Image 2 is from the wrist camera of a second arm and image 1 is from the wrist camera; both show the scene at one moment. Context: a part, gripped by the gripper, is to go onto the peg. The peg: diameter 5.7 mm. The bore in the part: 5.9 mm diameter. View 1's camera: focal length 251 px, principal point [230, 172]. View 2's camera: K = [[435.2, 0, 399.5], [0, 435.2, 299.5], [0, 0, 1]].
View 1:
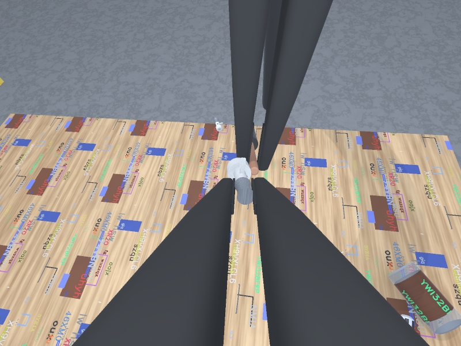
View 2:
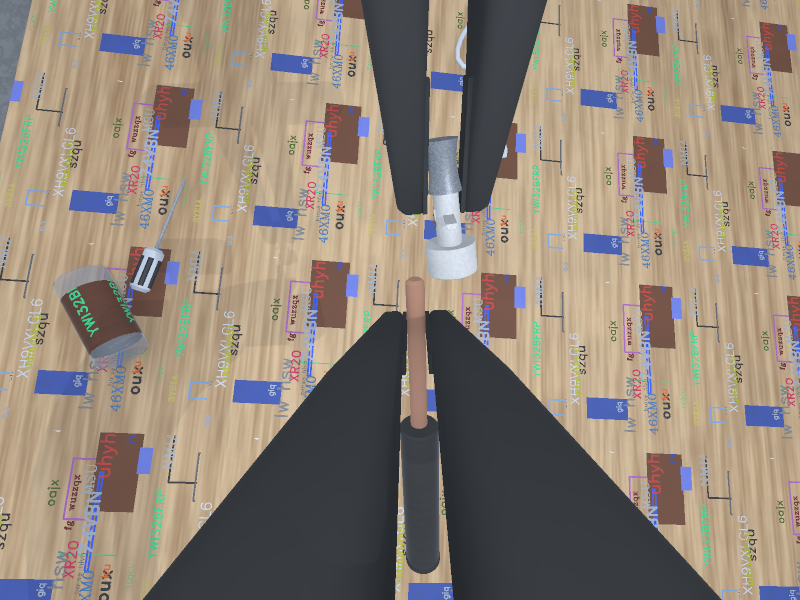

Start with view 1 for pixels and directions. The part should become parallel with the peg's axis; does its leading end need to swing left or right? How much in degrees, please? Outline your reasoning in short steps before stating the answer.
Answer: Leading end at [237, 168]
30 mm back along its center line: [244, 191]
If it were straight, that would be at [238, 192]
The difference has a component of 6.1 px right
At about 2.01 px/mm, that's 6.1 / 2.01 = 3.0 mm
Its tail end leans asin(3.0 / 30) = 6° that way, so its leading end points left
Answer: right, 6°
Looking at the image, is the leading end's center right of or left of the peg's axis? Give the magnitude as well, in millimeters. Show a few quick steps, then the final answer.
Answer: Leading end at [237, 168], peg at [254, 171]
Gap along the axis ≈ 3.4 mm
Pushed straight on, it lands at [237, 165]
Its miss has a component of 16.0 px left
Scale that way ≈ 1.61 px/mm
Offset = 16.0 / 1.61 = 9.9 mm
Answer: left, 9.9 mm
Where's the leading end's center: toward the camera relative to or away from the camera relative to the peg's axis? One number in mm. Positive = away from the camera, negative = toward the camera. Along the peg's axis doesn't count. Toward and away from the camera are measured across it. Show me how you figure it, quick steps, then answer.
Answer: View 1: leading end at [237, 168], peg at [254, 171]
View 2: leading end at [452, 270], peg at [414, 278]
Let g be the gap along the axis, d the offset away from view 1's camera, and s the offset to the right in view 1
s ≈ -9.9 mm
In view 1 it looks -3.8 mm out along the axis: 0.42 g + 0.91 d + 0.07 s = -3.8
In view 2 it looks 2.0 mm out along the axis: 0.93 g + 0.37 d - 0.07 s = 2.0
Solving: g = 3.4 mm, d = -5.0 mm
Answer: -5.0
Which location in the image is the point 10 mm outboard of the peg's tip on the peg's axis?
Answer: [255, 178]
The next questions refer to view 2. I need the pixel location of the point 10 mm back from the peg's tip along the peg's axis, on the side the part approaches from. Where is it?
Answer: [413, 246]
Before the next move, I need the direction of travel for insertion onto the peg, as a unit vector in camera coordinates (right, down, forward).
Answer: [0.04, 0.91, 0.42]
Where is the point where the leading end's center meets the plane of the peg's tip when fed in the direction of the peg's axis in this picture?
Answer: [452, 281]
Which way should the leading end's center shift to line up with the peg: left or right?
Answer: left
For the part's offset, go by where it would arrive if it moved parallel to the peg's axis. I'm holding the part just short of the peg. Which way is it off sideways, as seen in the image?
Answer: Right.
